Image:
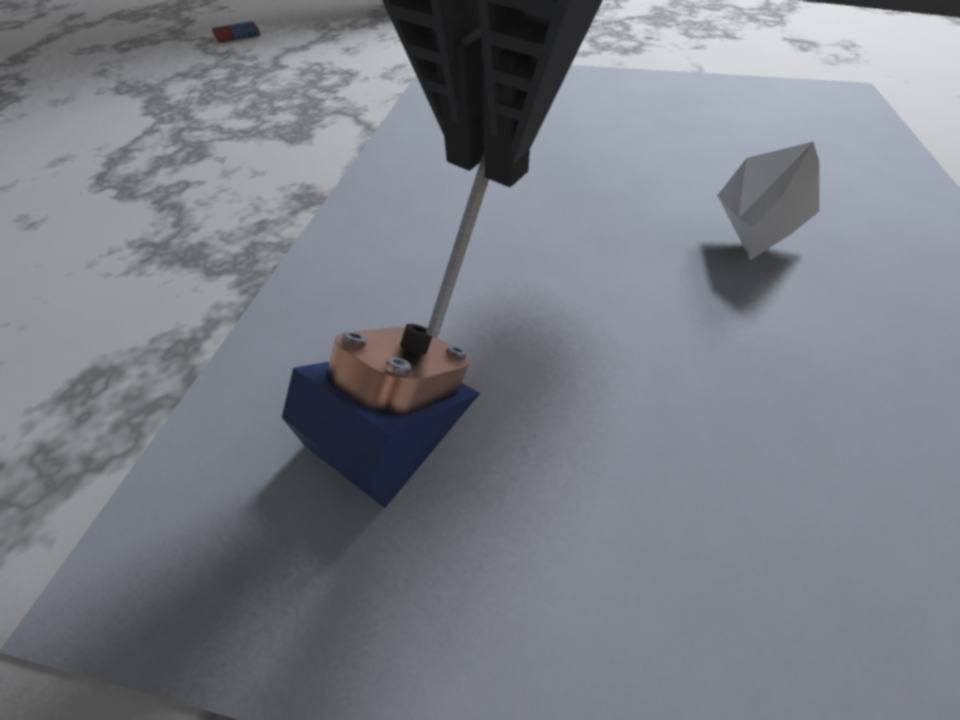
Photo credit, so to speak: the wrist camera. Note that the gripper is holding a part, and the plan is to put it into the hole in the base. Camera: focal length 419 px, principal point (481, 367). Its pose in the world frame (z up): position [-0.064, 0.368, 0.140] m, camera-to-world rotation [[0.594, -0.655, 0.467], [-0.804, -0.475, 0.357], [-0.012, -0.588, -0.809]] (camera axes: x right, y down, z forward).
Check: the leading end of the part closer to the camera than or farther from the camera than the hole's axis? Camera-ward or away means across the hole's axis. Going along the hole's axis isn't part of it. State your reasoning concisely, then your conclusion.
Leading end at (431, 335), hole at (419, 329)
Gap along the axis ≈ 0.2 mm
Pushed straight in, it lands at (431, 336)
Its miss has a component of 2.3 px closer to the camera
Scale that way ≈ 1.17 px/mm
Offset = 2.3 / 1.17 = 2.0 mm
Answer: closer
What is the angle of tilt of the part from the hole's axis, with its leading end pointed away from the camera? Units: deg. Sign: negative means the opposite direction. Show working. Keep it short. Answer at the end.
If it were straight, the part would be seen about 73° from end-on
It's seen about 76° from end-on
Its rear end leans 76 - 73 = 3° farther from the camera, so its leading end points closer to the camera
Answer: -3
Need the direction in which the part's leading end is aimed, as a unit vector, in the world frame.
[-0.65, -0.06, -0.75]
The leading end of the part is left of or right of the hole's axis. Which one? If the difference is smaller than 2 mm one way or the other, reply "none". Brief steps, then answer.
Leading end at (431, 335), hole at (419, 329)
Gap along the axis ≈ 0.2 mm
Pushed straight in, it lands at (431, 336)
Its miss has a component of 13.3 px right
Scale that way ≈ 3.94 px/mm
Offset = 13.3 / 3.94 = 3.4 mm
Answer: right
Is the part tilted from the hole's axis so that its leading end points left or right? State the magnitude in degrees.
right, 1°
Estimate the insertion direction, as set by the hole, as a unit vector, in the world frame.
[-0.63, -0.02, -0.78]
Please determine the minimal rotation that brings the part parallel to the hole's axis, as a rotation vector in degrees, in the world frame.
[2, -2, -2]
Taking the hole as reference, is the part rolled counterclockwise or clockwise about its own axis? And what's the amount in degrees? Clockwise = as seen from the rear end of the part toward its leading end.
Can't tell exactly from this view: somewhere between 27° clockwise and 5° counterclockwise. A closer look or another angle would help.
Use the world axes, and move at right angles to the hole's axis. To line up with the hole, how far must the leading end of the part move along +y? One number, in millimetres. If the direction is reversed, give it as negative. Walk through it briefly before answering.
Move right ≈ -3.4 mm, along [0.42, -0.85, -0.32]
Move farther from the camera ≈ 2.0 mm, along [0.66, 0.53, -0.54]
y: -3.4 × -0.85 + 2.0 × 0.53 = 4.0 mm
Answer: 4.0
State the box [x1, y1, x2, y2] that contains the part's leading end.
[425, 332, 438, 337]
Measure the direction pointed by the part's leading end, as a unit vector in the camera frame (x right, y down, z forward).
[-0.33, 0.90, 0.28]
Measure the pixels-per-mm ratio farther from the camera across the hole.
1.1
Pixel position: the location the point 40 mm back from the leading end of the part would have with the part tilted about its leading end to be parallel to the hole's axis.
(487, 174)
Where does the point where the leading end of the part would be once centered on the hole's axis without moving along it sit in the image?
(420, 328)
